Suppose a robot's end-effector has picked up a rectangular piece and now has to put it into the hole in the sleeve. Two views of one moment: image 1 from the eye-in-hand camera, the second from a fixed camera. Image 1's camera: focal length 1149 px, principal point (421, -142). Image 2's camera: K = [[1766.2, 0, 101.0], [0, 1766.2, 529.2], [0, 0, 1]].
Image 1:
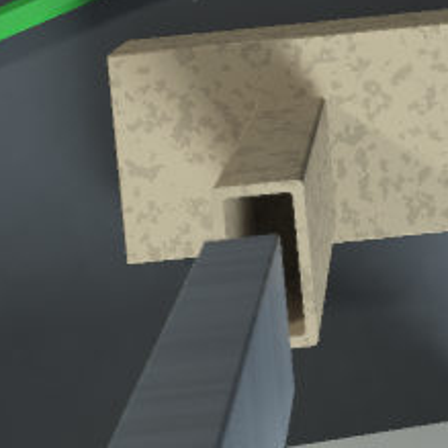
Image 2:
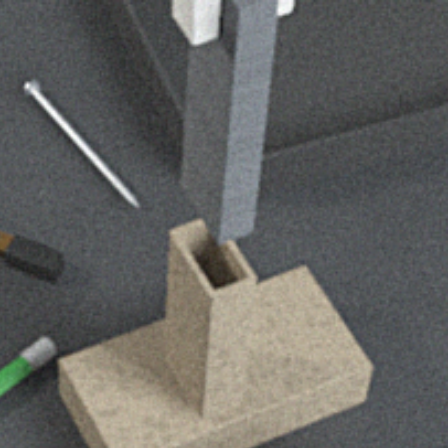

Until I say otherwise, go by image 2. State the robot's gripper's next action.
It's lined up and straight, so guide it straight in.

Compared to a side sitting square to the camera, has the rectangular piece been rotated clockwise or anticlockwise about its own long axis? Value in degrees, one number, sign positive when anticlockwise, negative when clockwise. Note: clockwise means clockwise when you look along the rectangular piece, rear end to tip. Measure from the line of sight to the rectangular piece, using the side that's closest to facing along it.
31

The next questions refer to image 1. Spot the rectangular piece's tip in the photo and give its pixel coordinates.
(248, 317)

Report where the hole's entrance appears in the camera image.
(264, 267)

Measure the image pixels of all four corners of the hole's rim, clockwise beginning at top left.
(222, 198), (292, 191), (306, 335), (235, 342)

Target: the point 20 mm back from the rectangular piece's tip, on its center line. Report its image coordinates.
(232, 371)

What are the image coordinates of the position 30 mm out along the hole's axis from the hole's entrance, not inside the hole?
(243, 334)

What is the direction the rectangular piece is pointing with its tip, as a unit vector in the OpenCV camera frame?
[-0.03, 0.00, 1.00]

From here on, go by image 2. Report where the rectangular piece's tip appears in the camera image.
(216, 209)

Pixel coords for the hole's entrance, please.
(213, 255)

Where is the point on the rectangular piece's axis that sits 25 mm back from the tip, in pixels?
(221, 155)

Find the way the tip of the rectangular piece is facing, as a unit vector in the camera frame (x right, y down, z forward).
[0.00, 0.51, 0.86]

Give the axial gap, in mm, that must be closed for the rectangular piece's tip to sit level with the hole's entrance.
23.4 mm

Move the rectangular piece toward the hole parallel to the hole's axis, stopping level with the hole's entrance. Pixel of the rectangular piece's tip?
(213, 255)

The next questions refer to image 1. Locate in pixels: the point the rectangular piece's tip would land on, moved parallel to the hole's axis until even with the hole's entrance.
(264, 266)
